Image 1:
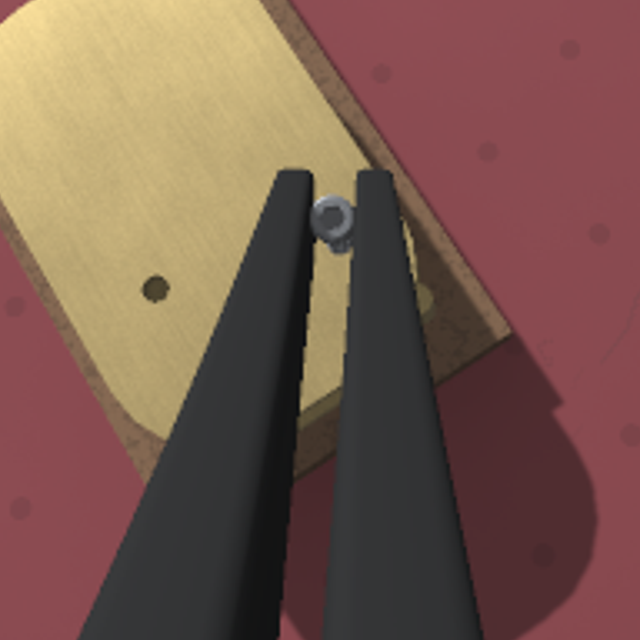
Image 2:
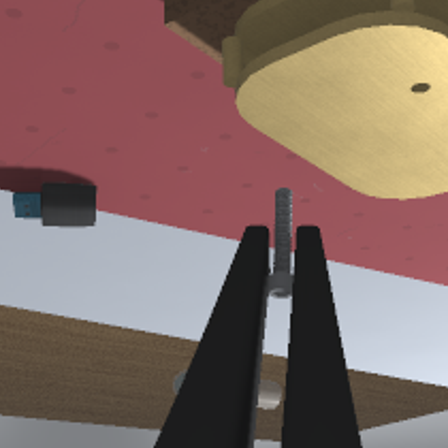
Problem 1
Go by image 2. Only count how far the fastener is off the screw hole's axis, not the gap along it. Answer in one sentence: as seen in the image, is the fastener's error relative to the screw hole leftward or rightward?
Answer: Its error is leftward.
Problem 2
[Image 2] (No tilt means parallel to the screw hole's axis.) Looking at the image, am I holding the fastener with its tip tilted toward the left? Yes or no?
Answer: No
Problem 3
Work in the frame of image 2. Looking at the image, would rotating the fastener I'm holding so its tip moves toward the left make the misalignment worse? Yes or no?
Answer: No
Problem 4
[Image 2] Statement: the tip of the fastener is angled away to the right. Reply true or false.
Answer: true
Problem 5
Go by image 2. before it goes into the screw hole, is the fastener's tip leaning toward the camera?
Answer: no
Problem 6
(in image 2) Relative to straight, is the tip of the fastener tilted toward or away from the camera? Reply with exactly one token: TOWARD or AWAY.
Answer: AWAY
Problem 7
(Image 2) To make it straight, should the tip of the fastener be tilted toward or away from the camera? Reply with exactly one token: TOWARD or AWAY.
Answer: TOWARD
